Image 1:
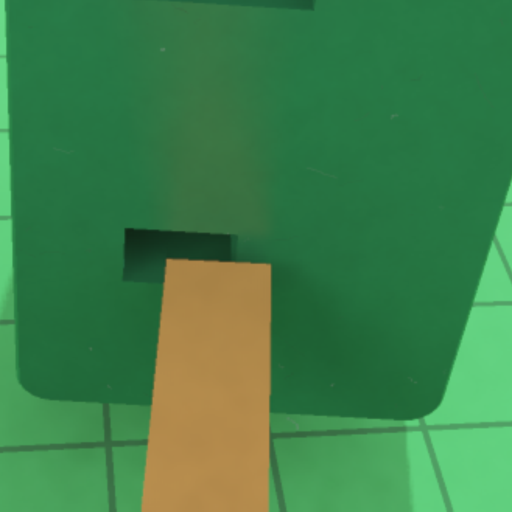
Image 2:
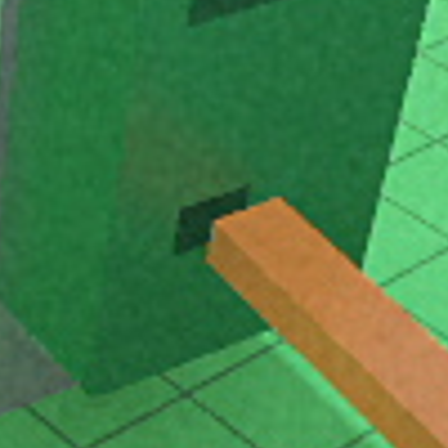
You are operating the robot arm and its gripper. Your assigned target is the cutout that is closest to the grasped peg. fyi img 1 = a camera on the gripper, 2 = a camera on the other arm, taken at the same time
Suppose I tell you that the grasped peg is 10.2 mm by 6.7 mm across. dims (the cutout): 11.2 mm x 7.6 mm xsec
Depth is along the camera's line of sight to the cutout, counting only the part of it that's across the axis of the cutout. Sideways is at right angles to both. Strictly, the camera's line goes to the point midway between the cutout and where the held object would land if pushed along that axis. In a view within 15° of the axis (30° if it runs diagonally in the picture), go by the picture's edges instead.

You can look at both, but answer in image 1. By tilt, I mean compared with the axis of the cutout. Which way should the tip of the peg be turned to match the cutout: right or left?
Left

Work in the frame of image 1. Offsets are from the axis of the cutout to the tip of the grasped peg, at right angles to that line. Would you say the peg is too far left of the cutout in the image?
No

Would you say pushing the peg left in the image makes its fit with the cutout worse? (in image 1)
No

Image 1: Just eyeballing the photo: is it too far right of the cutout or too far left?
It's too far right.

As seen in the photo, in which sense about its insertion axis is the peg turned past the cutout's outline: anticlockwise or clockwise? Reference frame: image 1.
anticlockwise

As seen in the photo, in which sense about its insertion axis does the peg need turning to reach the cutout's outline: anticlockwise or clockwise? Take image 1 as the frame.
clockwise

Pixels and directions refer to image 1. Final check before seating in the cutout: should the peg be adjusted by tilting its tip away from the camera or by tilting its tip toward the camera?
It should be adjusted by tilting its tip 1.9° away from the camera.

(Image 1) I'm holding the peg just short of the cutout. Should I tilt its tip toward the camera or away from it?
Away from the camera.

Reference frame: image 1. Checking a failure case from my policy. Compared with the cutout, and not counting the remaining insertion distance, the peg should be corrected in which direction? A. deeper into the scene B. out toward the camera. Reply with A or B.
B

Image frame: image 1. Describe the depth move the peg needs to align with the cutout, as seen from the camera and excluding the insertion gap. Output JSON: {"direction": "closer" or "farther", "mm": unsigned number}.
{"direction": "closer", "mm": 1.8}

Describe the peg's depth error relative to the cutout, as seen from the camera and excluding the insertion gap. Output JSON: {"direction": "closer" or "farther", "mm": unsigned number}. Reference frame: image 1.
{"direction": "farther", "mm": 1.8}
